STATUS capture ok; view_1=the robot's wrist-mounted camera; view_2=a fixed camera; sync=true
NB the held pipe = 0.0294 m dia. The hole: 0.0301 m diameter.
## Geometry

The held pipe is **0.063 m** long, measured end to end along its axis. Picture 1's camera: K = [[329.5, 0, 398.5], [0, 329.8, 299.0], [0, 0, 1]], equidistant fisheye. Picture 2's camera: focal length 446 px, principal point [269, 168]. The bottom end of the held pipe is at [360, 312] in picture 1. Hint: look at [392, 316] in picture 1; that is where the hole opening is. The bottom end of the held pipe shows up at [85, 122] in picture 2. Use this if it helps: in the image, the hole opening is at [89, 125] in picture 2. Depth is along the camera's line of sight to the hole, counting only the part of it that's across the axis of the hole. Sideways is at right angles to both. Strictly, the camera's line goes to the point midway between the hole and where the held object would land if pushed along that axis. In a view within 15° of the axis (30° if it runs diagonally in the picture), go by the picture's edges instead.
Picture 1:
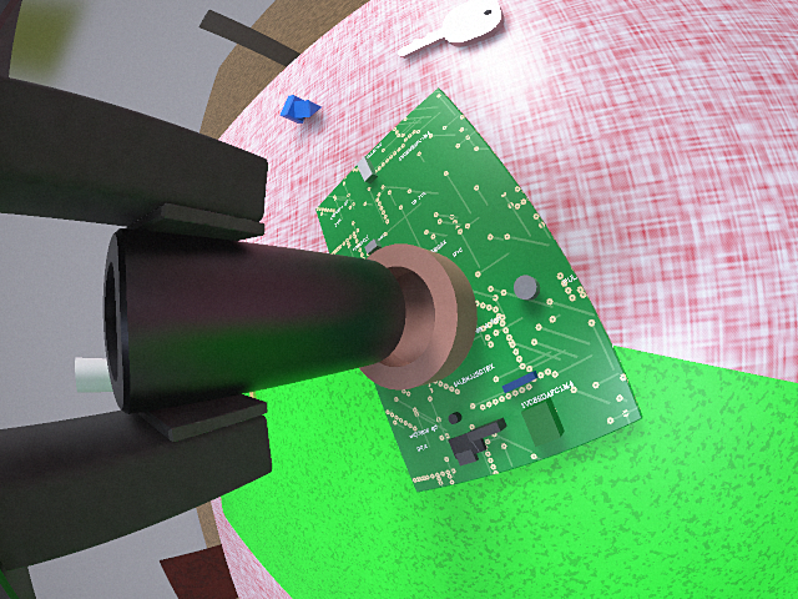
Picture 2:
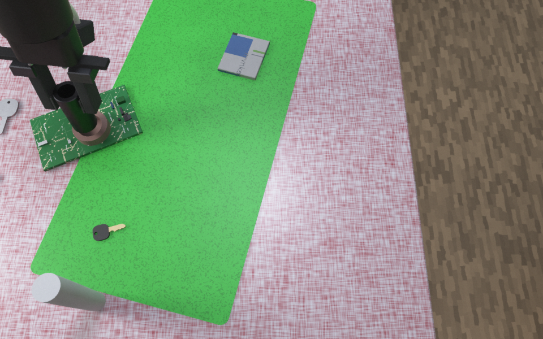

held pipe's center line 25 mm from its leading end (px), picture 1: [288, 315]
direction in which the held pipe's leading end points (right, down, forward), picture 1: [0.55, 0.00, 0.83]
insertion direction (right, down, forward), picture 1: [0.62, 0.06, 0.78]
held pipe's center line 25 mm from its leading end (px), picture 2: [78, 111]
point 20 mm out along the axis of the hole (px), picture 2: [83, 117]
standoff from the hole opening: 11 mm
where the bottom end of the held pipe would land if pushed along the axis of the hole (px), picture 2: [88, 127]
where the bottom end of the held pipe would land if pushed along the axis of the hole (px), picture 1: [386, 313]
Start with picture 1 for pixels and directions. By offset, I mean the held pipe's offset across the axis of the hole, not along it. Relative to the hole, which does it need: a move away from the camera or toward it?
toward
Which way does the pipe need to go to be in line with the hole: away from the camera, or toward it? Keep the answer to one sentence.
It needs to go toward the camera.
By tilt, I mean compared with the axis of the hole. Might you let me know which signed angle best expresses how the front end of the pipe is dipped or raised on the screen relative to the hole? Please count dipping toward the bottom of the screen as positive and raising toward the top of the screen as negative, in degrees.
-3°
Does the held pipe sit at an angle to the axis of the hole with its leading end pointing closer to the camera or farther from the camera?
farther
